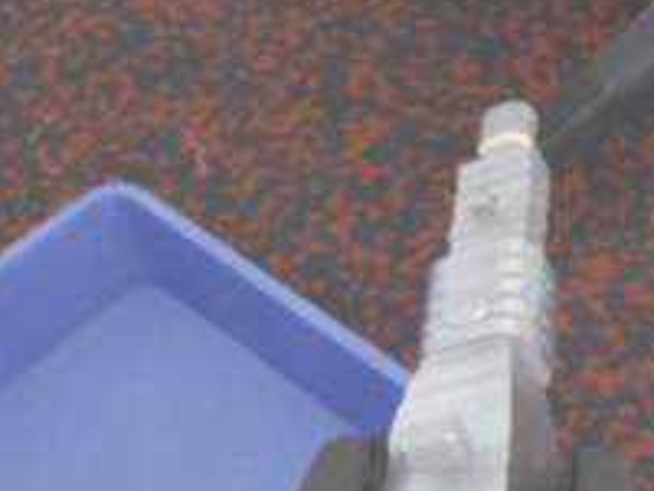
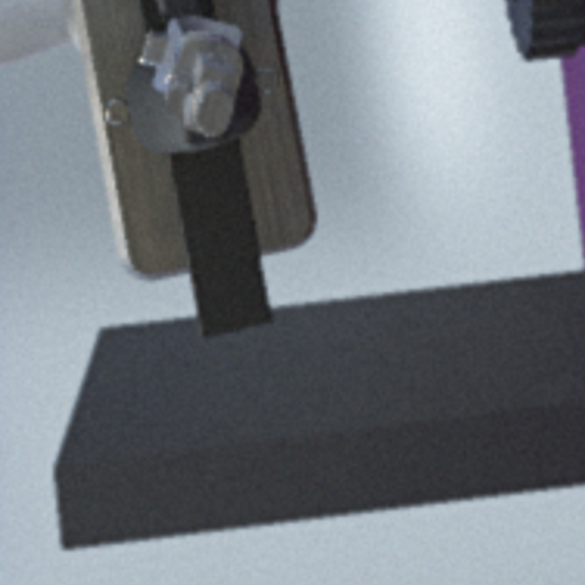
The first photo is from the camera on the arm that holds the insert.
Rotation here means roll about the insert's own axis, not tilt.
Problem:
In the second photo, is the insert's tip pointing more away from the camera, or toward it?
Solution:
Toward

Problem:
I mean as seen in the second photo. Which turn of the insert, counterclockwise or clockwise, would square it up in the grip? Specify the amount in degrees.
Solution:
Counterclockwise, 26°

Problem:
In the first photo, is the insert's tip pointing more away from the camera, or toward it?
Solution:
Away
